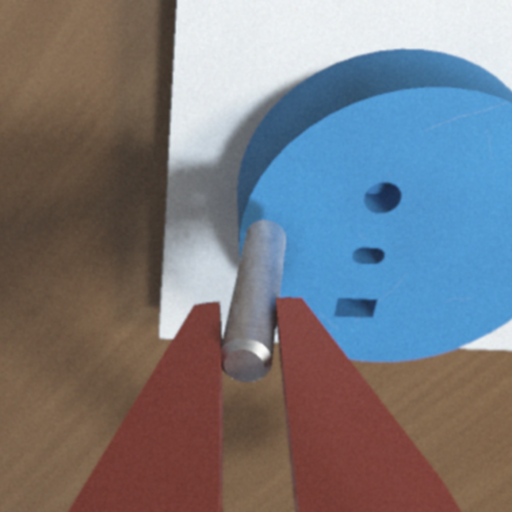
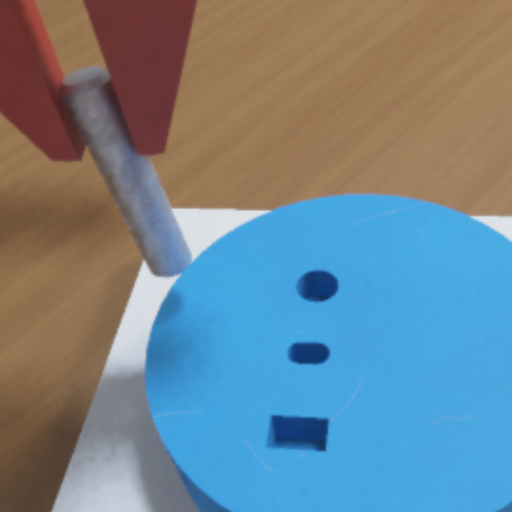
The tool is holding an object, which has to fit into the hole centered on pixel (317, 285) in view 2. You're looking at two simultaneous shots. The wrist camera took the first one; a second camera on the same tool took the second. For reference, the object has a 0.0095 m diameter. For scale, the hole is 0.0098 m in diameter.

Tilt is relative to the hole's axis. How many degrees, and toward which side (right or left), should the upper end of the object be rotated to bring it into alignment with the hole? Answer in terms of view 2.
7° to the right
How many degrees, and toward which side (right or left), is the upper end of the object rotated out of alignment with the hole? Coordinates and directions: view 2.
7° to the left
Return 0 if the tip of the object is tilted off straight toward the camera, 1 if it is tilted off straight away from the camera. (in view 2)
0
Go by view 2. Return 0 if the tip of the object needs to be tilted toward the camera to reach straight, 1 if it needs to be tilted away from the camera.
1
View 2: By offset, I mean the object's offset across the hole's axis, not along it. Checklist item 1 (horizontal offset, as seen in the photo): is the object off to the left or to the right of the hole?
Left
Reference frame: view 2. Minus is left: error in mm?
-30 mm
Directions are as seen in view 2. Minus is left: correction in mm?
30 mm
